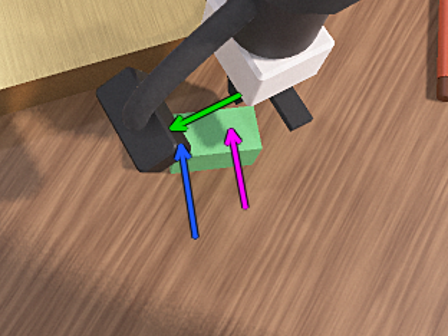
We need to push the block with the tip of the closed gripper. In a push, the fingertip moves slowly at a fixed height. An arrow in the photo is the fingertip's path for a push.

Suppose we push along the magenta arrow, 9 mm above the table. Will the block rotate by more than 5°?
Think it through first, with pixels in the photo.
The push goes from (245, 207) to (231, 131).
In the photo, it goes mostly up.
The center of mass is at (211, 140).
The push's line passes right of the center of mass.
Pushing up, right of the center of mass, turns it counterclockwise.
Answer: Yes
